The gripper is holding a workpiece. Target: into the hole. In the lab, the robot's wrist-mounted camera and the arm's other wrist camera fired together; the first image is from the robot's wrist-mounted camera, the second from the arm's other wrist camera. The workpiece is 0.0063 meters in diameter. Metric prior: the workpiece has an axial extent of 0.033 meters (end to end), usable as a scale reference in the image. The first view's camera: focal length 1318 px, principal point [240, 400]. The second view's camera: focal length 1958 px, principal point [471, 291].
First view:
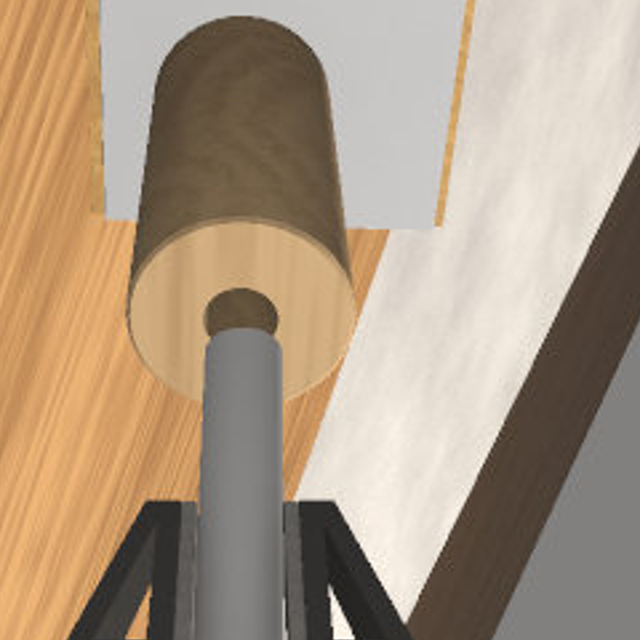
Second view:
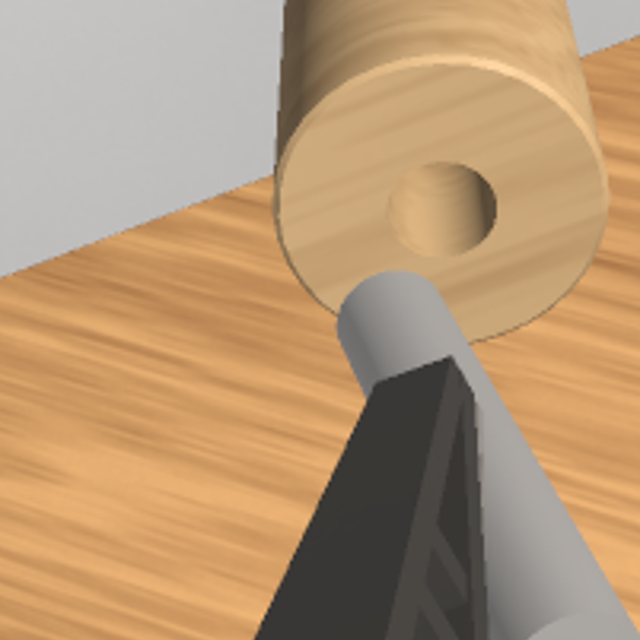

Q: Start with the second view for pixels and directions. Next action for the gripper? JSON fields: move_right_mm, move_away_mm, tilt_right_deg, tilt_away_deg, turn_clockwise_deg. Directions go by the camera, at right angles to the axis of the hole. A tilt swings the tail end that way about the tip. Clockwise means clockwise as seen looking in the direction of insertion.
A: {"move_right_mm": 3.4, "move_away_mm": -1.0, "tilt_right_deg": -13, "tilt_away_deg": 4, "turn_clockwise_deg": 0}
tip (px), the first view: [243, 353]
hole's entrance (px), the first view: [240, 320]
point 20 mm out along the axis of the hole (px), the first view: [239, 463]
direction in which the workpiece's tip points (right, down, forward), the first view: [0.02, -0.77, 0.64]
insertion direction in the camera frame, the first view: [0.00, -0.60, 0.80]
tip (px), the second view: [390, 320]
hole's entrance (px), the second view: [442, 210]
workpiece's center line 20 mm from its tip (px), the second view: [490, 510]
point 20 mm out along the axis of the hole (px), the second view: [458, 401]
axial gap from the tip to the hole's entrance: 10.3 mm
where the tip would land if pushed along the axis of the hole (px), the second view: [387, 228]
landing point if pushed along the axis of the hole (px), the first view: [243, 286]
